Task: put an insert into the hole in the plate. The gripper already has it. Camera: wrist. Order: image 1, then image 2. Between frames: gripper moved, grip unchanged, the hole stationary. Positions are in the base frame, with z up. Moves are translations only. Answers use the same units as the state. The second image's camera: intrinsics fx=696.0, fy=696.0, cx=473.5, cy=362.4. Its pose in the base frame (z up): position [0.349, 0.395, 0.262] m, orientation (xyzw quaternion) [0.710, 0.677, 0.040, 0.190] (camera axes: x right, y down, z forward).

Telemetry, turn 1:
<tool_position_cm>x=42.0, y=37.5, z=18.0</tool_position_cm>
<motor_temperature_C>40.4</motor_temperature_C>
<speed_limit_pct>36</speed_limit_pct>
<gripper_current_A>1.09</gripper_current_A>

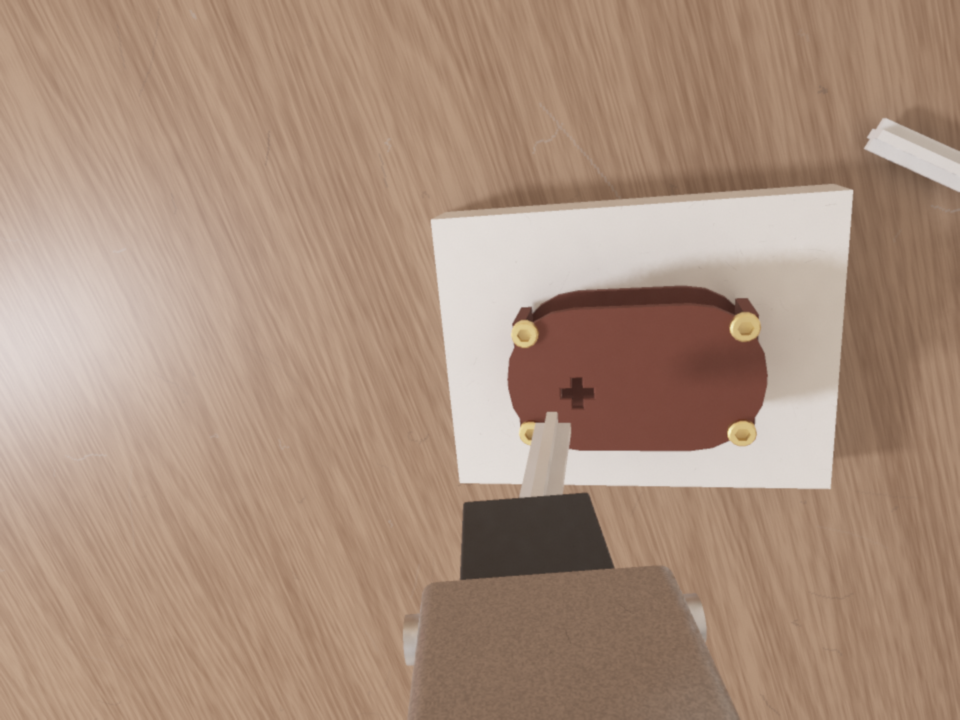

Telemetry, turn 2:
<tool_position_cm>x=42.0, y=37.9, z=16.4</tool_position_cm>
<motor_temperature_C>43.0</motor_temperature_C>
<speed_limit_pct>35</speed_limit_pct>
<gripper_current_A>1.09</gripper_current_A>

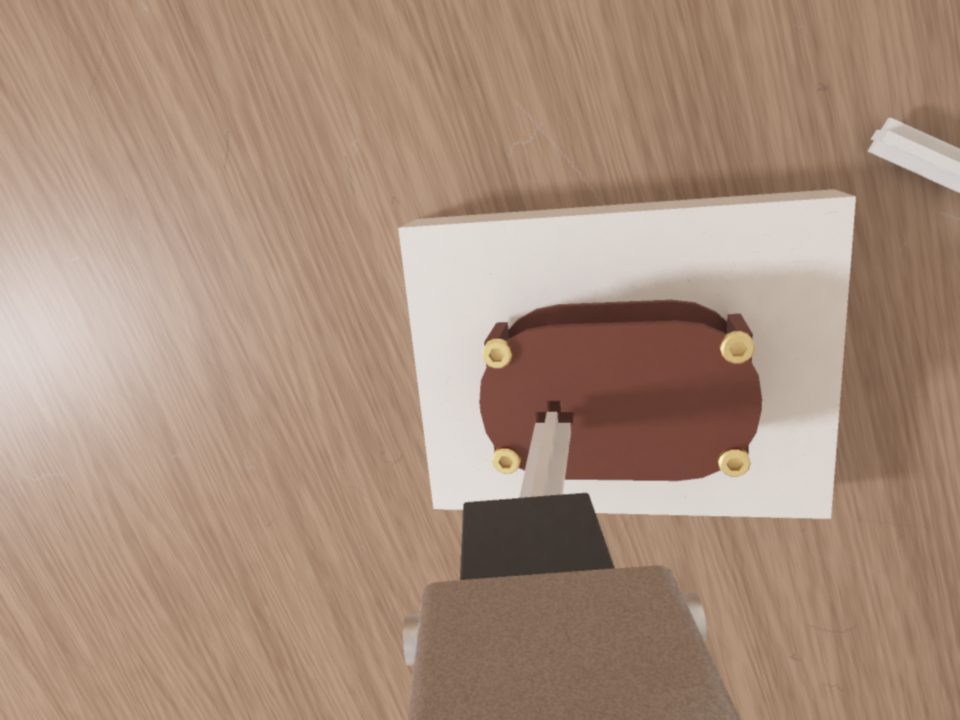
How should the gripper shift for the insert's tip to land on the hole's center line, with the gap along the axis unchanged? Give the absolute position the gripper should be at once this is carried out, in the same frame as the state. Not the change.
x=42.0, y=37.9, z=16.4

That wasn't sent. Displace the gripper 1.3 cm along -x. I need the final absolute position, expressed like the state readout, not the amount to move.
x=40.7, y=37.9, z=16.4

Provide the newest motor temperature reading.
43.0 C

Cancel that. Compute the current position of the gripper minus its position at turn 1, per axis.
x=0.0, y=0.4, z=-1.6
